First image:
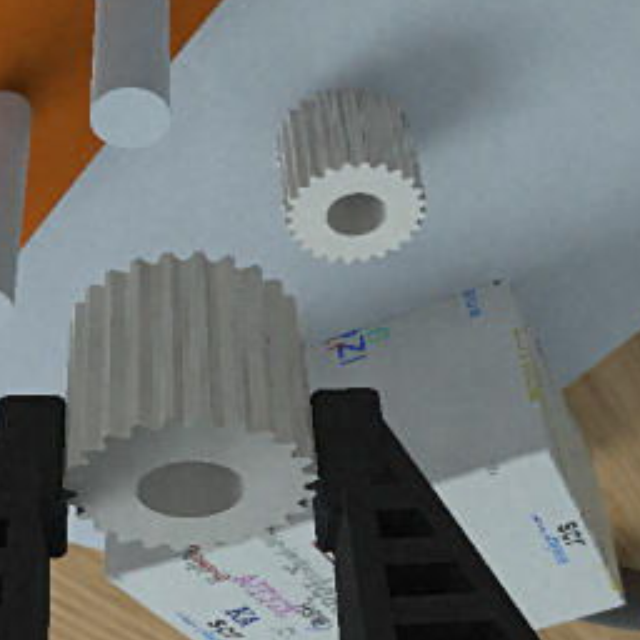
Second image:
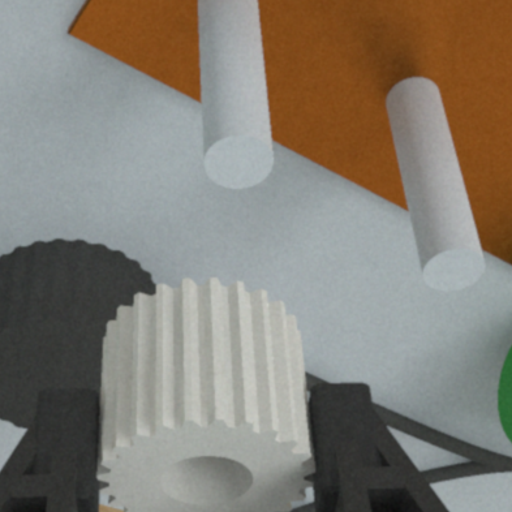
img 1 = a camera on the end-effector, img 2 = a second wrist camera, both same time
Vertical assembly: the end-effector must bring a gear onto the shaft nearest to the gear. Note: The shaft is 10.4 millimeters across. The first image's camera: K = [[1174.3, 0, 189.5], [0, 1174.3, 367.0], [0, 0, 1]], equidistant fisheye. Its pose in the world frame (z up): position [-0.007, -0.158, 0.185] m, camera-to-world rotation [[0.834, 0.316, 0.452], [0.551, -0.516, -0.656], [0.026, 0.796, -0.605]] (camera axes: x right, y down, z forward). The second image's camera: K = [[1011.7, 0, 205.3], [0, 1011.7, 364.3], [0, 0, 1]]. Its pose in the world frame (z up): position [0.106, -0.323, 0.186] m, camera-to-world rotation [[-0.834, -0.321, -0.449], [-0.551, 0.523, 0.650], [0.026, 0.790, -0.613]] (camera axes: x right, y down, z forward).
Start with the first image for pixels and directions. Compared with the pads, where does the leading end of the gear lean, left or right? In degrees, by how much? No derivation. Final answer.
0°
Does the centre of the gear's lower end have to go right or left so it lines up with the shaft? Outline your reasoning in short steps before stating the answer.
Leading end at (185, 329), shaft at (130, 118)
Gap along the axis ≈ 35.0 mm
Pushed straight on, it lands at (179, 119)
Its miss has a component of 48.9 px right
Scale that way ≈ 7.78 px/mm
Offset = 48.9 / 7.78 = 6.3 mm
So: Left
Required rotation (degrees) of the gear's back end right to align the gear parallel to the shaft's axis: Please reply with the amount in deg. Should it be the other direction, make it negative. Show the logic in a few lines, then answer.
Leading end at (185, 329)
20 mm back along its center line: (190, 487)
If it were straight, that would be at (190, 487)
The difference has a component of 0.0 px left
At about 10.12 px/mm, that's 0.0 / 10.12 = 0.0 mm
Its back end leans asin(0.0 / 20) = 0° that way
So: 0
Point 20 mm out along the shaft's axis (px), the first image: (128, 230)
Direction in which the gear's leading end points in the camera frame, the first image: [-0.03, -0.80, 0.60]
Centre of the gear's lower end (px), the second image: (202, 344)
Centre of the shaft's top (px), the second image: (238, 162)
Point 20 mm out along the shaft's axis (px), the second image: (245, 259)
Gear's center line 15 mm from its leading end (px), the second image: (205, 442)
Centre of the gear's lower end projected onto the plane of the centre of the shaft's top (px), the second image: (196, 162)
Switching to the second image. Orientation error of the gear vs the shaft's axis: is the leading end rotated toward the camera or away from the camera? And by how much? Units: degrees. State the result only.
0°
